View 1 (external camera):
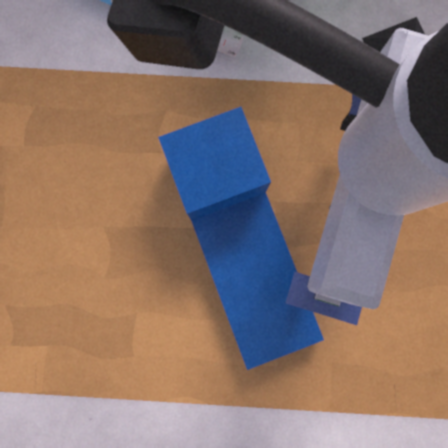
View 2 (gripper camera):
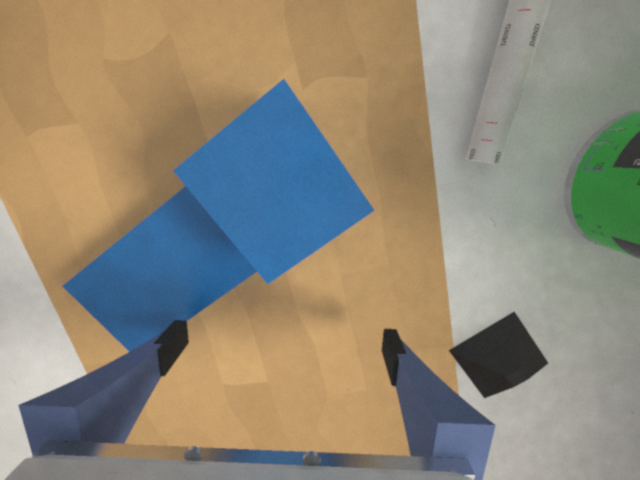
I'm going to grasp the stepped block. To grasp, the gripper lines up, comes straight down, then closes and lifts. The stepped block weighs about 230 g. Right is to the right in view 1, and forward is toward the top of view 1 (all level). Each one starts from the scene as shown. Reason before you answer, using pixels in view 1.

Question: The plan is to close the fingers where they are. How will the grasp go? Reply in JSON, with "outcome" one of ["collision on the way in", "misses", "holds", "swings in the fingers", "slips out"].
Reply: Open fingertips: (307, 277) and (349, 132)
Their height above the table: 2.5 cm
Way in: clear.
Between the pads: nothing. They close 0.8 cm short of it.
Answer: {"outcome": "misses"}

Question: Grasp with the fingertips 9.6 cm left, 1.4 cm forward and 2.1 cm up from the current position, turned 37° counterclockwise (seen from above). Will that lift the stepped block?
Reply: Open fingertips: (157, 103) and (210, 254)
Their height above the table: 4.6 cm
Way in: clear.
The fingers overlap it by 0.8 cm from their tips.
Width at the pads: 5.1 cm
Once gripped, the pads press on it head-on.
Weight: about 230 g
Center of mass: (231, 213), 3.7 cm horizontally from the middle of where it's gripped
The pads can hold that.
Answer: Yes.

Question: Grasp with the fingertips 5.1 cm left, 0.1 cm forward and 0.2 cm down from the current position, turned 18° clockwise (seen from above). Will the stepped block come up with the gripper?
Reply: Open fingertips: (208, 264) and (295, 142)
Their height above the table: 2.3 cm
Way in: clear.
The fingers overlap it by 3.1 cm from their tips.
They meet a corner or a slope.
That's too steep for friction to hold.
Answer: No.

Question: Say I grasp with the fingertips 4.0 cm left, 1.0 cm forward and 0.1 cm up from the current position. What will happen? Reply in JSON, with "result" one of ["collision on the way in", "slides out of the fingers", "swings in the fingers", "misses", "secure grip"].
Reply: Open fingertips: (246, 261) and (290, 118)
Their height above the table: 2.6 cm
Way in: clear.
The fingers overlap it by 2.8 cm from their tips.
They meet a corner or a slope.
That's too steep for friction to hold.
Answer: {"result": "slides out of the fingers"}

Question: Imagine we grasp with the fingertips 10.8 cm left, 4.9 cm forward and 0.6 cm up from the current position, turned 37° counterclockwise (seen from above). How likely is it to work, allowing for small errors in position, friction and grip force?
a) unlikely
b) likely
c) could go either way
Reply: Open fingertips: (144, 61) and (193, 201)
Their height above the table: 3.1 cm
Way in: a finger hits the stepped block at (185, 209).
Answer: a

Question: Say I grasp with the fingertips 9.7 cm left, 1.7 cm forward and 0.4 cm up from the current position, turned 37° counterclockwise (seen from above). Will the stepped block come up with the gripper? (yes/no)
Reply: Open fingertips: (159, 107) and (209, 250)
Their height above the table: 2.9 cm
Way in: clear.
The fingers overlap it by 2.5 cm from their tips.
Width at the pads: 5.1 cm
Once gripped, the pads press on it head-on.
Weight: about 230 g
Center of mass: (231, 213), 3.7 cm horizontally from the middle of where it's gripped
The pads can hold that.
Answer: yes
